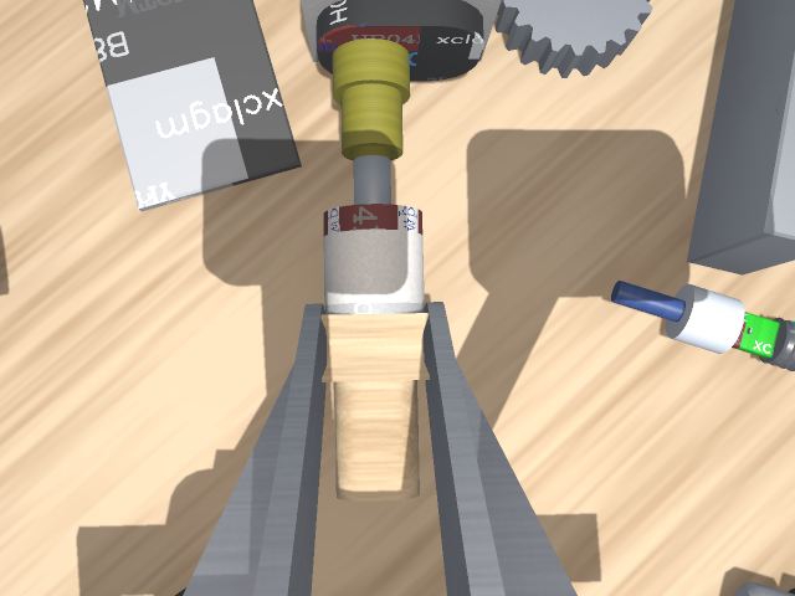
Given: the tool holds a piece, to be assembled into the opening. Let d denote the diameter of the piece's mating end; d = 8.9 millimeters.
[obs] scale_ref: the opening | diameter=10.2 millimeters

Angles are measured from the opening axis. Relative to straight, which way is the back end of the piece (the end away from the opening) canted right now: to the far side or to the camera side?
Far side
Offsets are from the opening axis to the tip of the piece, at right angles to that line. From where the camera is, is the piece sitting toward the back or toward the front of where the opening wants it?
back
